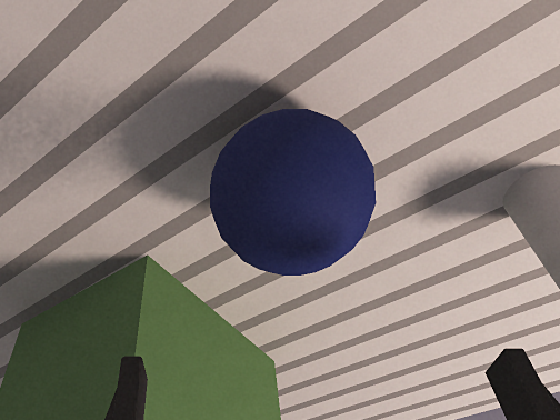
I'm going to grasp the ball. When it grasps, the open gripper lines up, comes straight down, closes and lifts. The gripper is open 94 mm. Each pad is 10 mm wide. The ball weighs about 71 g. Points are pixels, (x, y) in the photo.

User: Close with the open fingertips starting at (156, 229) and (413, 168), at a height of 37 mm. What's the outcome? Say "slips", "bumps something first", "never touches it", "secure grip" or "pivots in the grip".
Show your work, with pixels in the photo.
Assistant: Way in: clear.
The fingers overlap it by 24 mm from their tips.
Width at the pads: 58 mm
Once gripped, the pads press on it about 10° from head-on.
Weight: about 71 g
Center of mass: (290, 194), 5 mm horizontally from the middle of where it's gripped
The pads can hold that.
Answer: secure grip
